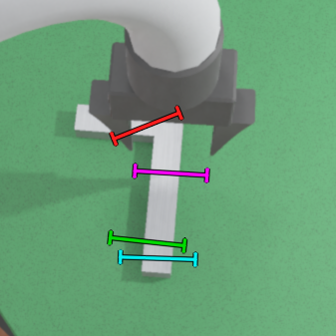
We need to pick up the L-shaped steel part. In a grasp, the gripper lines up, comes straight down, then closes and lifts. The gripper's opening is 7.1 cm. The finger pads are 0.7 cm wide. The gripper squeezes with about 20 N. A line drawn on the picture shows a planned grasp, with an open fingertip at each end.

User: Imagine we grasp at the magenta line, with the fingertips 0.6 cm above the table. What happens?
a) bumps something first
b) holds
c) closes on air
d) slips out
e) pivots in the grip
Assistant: b
